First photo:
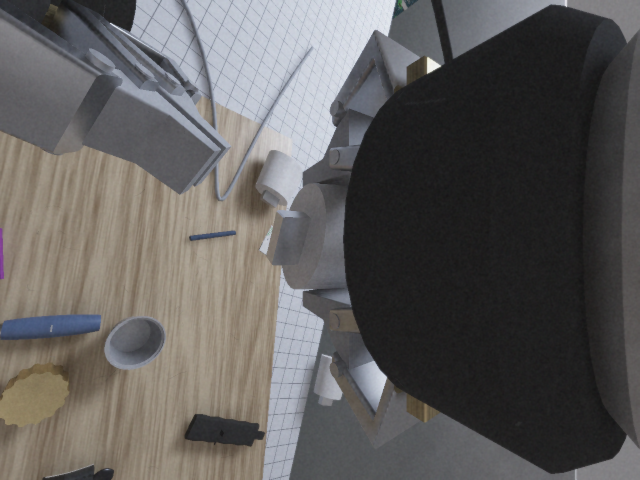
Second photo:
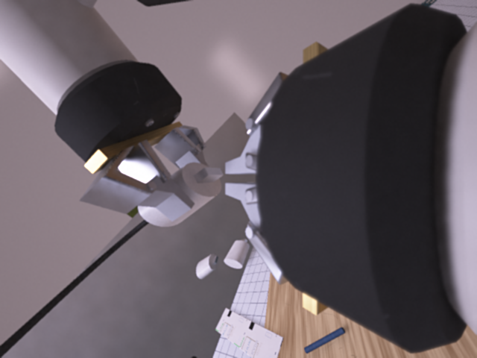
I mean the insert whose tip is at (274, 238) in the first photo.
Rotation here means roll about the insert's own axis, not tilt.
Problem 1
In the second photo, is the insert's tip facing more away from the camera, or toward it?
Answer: Toward
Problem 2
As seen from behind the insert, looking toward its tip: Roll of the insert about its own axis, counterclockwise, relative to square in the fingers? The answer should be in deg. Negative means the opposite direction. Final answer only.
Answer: +27.7
